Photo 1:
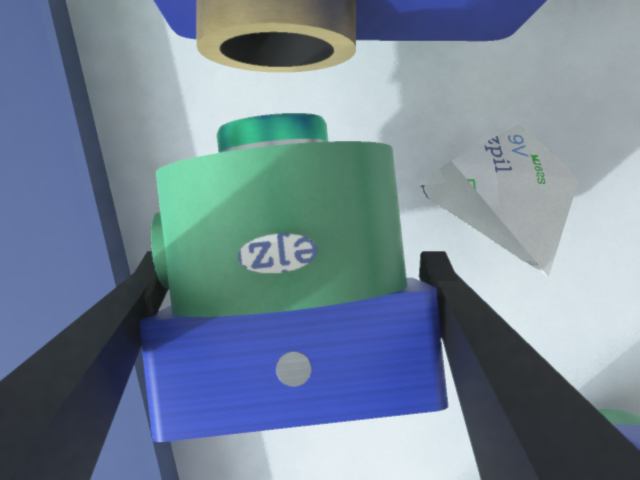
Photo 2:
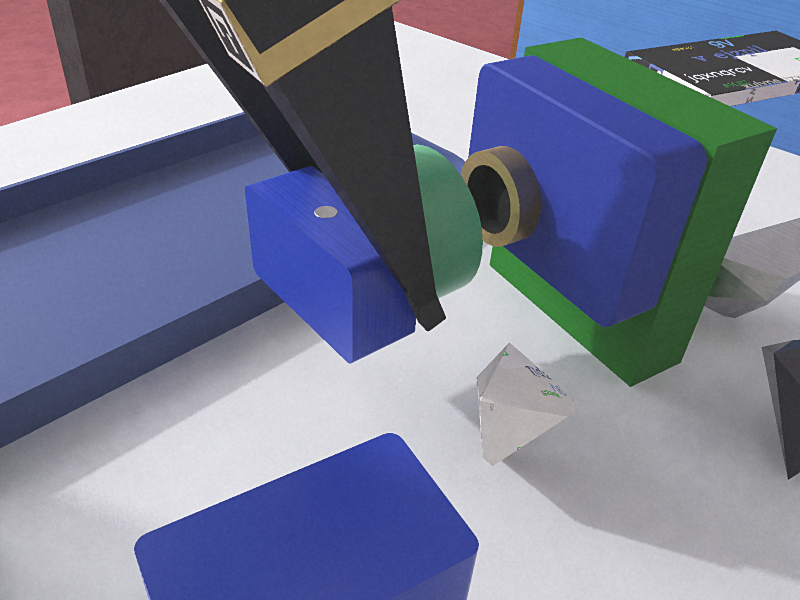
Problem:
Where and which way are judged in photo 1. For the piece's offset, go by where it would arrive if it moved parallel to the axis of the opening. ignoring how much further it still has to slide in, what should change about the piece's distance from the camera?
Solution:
make it closer
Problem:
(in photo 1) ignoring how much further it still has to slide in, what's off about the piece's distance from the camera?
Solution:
it's too far
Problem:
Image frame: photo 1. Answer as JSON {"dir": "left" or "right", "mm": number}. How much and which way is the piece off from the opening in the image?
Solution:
{"dir": "left", "mm": 1.3}
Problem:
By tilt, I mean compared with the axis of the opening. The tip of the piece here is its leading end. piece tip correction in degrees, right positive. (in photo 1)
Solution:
6
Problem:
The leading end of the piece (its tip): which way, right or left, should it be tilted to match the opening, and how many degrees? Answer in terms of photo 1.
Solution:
Right, 6°
